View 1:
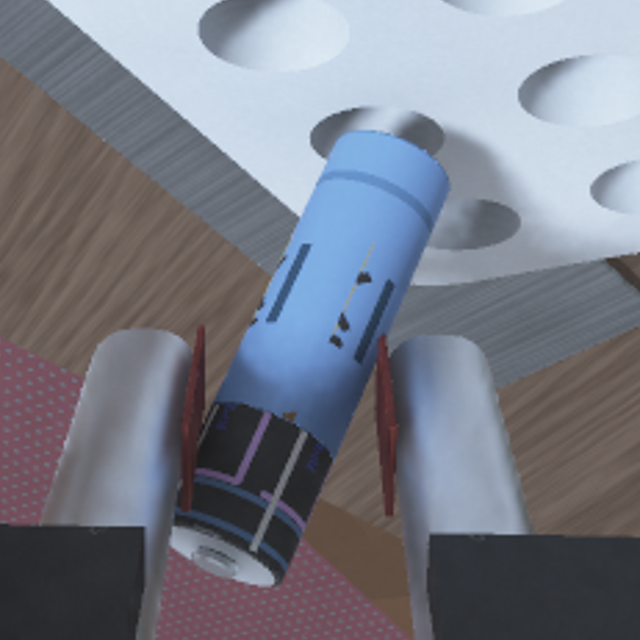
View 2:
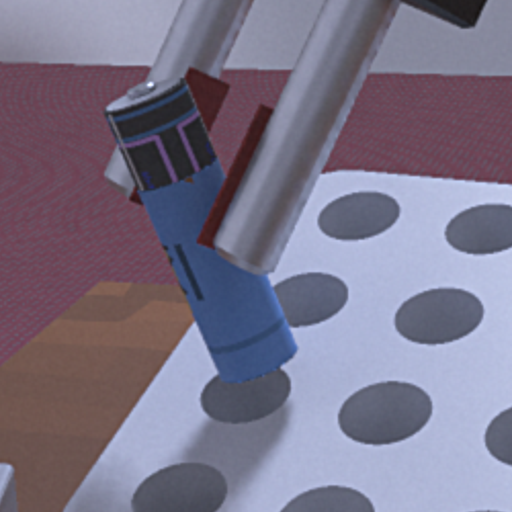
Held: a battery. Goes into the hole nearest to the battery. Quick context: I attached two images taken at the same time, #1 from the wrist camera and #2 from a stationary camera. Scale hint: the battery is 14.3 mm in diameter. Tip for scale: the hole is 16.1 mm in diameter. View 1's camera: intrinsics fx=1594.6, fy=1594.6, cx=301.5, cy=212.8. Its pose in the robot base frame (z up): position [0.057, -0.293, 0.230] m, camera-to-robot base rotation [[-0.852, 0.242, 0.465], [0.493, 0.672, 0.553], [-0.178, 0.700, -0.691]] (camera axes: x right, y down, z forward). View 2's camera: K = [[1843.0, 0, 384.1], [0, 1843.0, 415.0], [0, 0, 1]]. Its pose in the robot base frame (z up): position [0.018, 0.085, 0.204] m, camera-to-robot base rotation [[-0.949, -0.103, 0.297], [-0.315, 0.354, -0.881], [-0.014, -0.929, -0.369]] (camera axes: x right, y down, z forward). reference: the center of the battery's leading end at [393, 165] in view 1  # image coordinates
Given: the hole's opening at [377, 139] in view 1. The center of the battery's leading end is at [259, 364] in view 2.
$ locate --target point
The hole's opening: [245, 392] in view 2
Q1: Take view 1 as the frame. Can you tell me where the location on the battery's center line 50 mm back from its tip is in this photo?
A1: [217, 556]
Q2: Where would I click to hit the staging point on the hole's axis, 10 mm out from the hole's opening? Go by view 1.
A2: [377, 215]
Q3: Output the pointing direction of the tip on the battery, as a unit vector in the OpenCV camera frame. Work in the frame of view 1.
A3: [0.38, -0.81, 0.44]
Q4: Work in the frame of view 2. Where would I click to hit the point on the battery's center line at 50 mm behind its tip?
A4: [143, 93]
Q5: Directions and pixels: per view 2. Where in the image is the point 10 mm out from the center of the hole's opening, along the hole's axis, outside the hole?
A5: [233, 347]
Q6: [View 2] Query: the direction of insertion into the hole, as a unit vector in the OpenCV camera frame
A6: [0.15, 0.74, 0.65]
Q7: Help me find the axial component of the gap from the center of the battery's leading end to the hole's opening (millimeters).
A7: 5.1 mm
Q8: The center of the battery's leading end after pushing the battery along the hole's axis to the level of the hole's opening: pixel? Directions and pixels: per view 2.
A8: [265, 387]
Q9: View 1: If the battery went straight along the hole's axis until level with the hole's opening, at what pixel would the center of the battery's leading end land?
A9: [393, 127]
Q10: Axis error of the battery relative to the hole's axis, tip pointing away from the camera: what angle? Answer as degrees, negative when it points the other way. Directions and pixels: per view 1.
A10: 4
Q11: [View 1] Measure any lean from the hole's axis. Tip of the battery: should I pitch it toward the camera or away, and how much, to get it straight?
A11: Toward, 4°
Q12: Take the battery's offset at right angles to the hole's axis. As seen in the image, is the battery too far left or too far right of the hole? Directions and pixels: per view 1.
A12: Too far right
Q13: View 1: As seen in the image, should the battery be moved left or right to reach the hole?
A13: Left
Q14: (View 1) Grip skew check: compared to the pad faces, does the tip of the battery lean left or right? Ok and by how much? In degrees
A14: right, 22°
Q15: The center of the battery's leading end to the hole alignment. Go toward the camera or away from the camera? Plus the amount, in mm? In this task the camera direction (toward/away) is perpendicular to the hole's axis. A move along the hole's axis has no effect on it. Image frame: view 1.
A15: away, 3.1 mm
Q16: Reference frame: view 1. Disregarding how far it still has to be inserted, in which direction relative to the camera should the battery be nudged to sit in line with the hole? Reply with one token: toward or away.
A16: away
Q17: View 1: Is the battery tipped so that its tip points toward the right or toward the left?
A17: Its tip points toward the right.
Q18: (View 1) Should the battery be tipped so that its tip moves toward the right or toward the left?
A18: Its tip should move toward the left.
